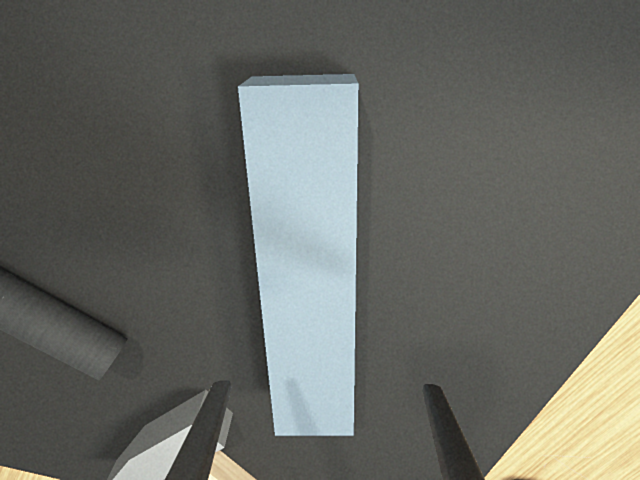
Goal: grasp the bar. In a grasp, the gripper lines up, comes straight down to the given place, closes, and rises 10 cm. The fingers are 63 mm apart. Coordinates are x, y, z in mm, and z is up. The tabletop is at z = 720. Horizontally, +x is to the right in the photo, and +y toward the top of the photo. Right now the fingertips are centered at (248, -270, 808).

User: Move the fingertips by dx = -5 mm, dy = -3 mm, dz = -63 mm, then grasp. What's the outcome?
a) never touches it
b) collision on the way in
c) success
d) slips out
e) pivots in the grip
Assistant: c

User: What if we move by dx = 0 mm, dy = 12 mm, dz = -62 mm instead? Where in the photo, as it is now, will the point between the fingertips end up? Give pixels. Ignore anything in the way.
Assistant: (327, 261)

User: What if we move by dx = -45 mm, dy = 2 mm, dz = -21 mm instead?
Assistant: (207, 338)
